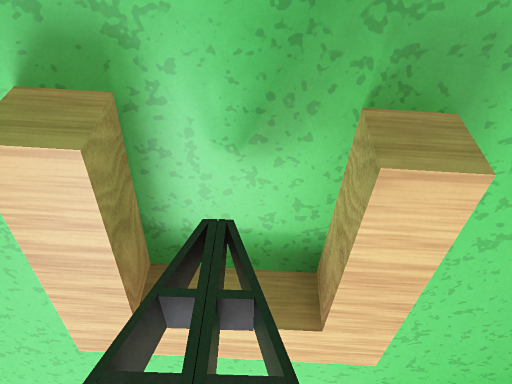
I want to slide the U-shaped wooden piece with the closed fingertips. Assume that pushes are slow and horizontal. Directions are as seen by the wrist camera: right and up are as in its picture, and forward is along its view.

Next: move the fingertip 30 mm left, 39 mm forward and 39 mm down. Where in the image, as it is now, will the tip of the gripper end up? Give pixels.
(142, 332)

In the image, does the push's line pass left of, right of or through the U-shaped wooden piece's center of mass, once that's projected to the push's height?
Left of it

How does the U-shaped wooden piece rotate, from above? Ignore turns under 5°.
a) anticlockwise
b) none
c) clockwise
a

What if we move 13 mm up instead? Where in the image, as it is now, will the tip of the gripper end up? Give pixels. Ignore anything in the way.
(218, 177)

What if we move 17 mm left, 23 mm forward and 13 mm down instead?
(171, 266)

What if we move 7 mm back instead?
(216, 232)
